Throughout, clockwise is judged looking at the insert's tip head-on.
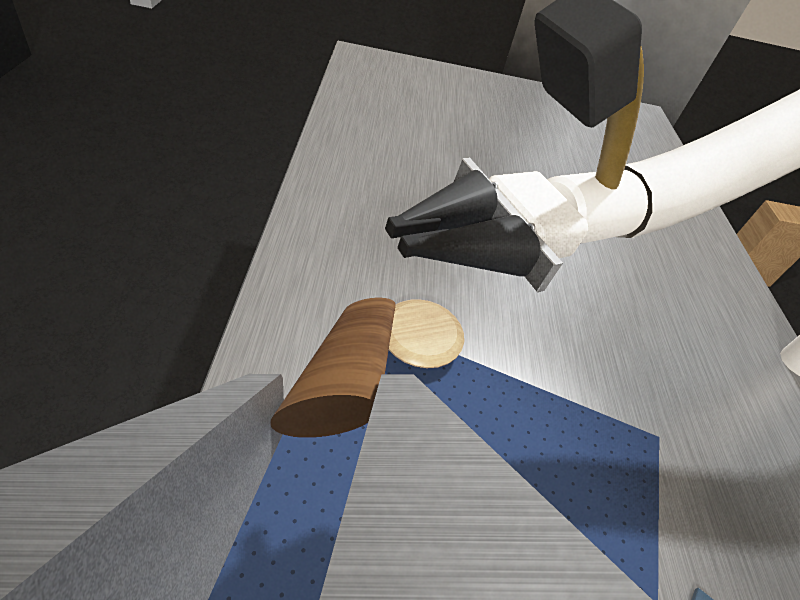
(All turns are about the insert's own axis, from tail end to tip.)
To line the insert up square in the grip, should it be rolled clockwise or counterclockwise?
Counterclockwise
